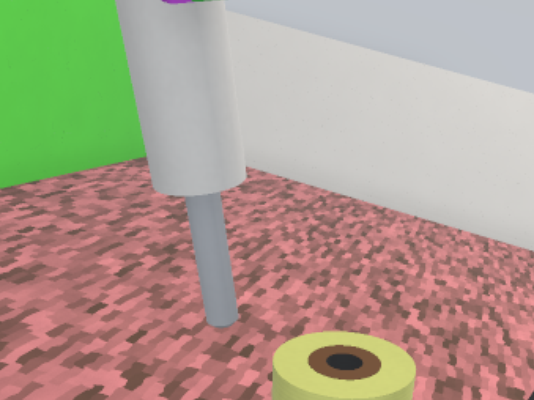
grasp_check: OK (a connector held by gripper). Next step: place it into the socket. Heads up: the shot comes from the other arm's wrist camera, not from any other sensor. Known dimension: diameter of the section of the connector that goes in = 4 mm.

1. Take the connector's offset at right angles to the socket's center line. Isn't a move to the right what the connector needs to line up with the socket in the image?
Yes

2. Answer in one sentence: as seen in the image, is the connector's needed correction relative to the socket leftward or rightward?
Its needed correction is rightward.

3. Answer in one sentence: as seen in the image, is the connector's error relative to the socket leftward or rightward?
Its error is leftward.

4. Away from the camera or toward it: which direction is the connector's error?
Away from the camera.

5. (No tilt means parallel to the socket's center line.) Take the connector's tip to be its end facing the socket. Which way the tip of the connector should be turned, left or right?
It should be turned to the left.

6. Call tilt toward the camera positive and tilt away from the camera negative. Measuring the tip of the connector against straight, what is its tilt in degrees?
-4°

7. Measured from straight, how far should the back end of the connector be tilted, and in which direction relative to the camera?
4°, away from the camera

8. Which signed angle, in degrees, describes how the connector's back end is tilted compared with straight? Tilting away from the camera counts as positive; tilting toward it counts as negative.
-4°
